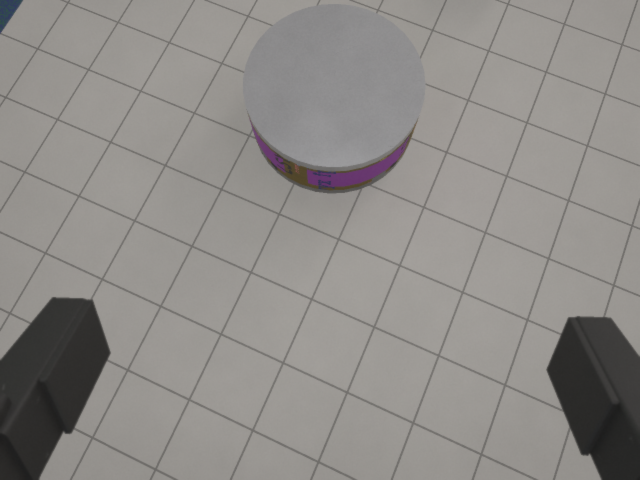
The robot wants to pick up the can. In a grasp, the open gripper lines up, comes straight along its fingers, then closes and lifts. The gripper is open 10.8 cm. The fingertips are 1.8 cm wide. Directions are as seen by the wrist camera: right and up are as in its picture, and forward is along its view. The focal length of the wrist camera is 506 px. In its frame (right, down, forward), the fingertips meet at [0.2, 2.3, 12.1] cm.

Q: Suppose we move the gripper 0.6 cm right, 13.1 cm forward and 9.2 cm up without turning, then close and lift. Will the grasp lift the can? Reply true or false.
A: true

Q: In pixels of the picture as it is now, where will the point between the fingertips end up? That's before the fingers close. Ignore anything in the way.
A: [334, 99]

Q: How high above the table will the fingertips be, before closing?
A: 1.9 cm
